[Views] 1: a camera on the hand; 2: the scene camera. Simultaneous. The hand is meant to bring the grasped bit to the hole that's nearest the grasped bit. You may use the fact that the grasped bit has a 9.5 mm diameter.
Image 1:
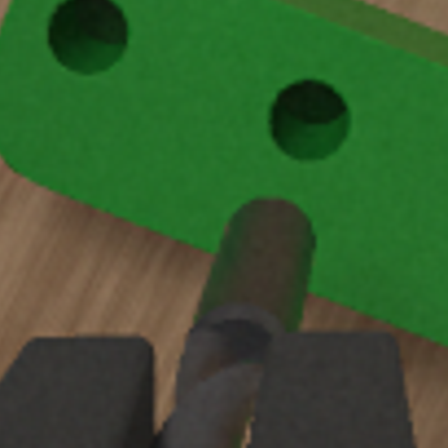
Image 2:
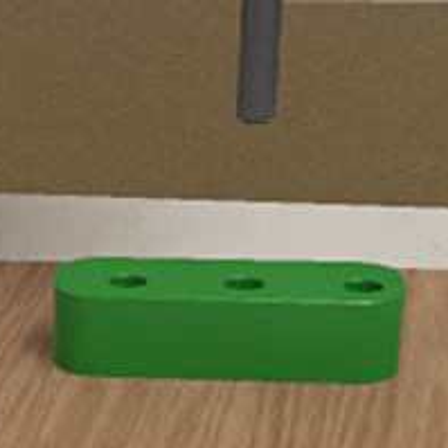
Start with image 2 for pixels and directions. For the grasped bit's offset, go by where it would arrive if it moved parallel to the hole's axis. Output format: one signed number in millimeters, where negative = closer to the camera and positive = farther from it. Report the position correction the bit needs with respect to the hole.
-2.8
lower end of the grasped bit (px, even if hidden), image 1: (269, 241)
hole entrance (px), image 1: (308, 122)
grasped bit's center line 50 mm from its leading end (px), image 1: (217, 435)
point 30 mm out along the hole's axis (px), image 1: (291, 189)
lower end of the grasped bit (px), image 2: (255, 120)
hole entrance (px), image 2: (244, 283)
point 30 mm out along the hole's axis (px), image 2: (250, 165)
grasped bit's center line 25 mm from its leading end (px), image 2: (261, 15)
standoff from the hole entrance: 40.5 mm
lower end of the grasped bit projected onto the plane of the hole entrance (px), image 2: (246, 279)
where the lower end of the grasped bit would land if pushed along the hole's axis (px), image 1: (296, 142)
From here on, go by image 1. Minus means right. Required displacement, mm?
-1.5 mm
